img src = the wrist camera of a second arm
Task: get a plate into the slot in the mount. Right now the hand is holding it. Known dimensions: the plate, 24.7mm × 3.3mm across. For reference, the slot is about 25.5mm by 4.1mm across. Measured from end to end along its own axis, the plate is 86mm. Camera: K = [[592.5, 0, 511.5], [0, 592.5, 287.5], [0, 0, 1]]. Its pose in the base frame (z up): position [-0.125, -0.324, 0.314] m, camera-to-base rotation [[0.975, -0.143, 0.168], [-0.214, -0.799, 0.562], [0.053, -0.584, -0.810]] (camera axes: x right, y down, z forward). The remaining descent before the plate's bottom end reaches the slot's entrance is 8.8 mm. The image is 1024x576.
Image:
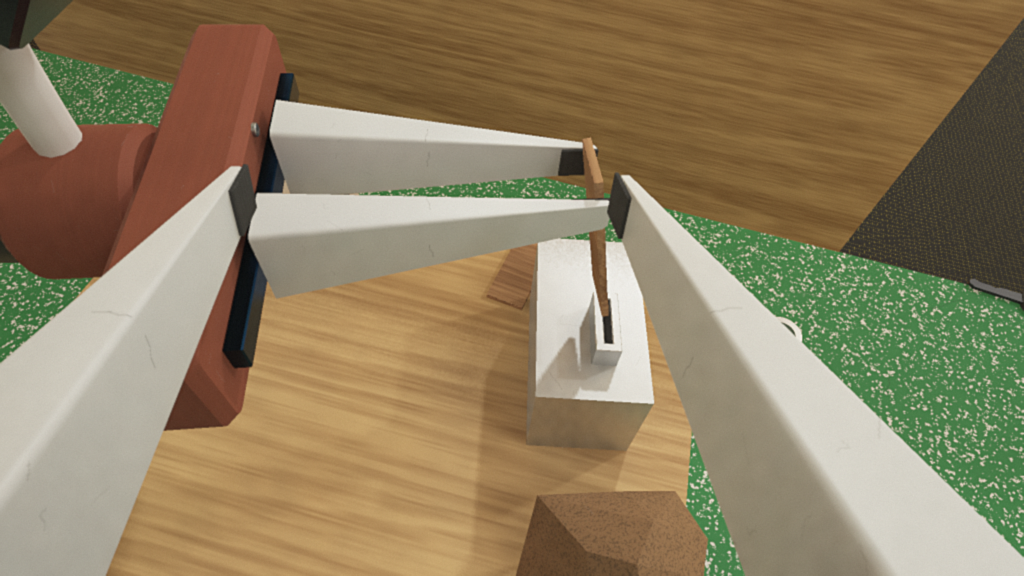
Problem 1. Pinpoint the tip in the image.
[600, 295]

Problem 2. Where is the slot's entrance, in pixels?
[607, 320]

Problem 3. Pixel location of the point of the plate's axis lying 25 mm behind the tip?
[598, 262]

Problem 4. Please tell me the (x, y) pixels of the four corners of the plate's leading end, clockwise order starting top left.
[592, 275], [598, 274], [608, 315], [601, 316]

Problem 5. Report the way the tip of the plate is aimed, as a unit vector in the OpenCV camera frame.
[0.15, 0.59, 0.79]

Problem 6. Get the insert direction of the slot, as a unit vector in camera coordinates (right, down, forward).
[-0.05, 0.58, 0.81]

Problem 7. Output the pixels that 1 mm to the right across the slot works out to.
2.1

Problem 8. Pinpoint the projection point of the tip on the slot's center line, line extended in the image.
[610, 310]

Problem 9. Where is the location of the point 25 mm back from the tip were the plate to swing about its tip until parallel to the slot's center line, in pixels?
[609, 263]

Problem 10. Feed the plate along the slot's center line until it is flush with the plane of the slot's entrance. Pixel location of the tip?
[597, 305]

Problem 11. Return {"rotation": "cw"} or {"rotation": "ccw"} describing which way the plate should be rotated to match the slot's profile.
{"rotation": "cw"}

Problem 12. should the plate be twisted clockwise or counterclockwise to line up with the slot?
clockwise

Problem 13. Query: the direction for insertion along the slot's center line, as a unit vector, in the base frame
[0.00, 0.00, -1.00]

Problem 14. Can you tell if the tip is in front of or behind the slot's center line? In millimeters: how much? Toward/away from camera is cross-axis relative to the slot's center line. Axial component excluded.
6.6 mm behind

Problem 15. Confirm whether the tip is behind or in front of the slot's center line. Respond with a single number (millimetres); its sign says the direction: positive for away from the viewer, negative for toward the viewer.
6.6

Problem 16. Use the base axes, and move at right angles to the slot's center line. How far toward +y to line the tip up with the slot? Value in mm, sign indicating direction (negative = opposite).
-9.3

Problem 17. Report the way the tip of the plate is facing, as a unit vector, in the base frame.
[0.20, -0.06, -0.98]
